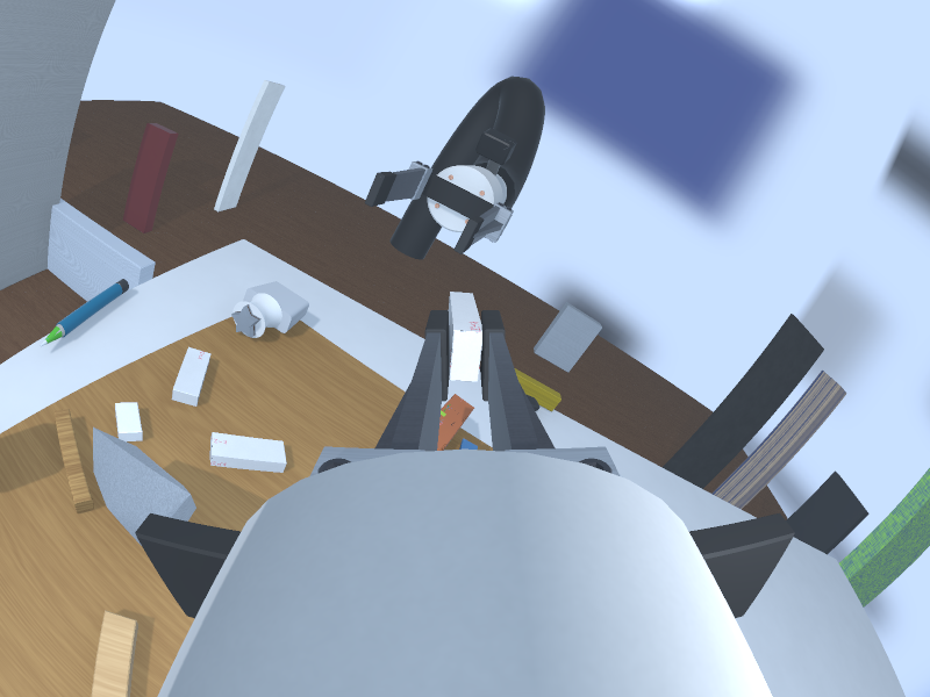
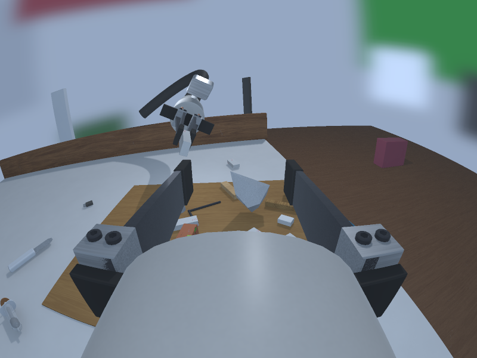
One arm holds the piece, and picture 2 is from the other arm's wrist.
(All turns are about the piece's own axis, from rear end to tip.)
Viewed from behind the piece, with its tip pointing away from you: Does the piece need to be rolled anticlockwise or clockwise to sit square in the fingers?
anticlockwise
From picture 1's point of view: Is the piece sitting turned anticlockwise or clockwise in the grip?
clockwise
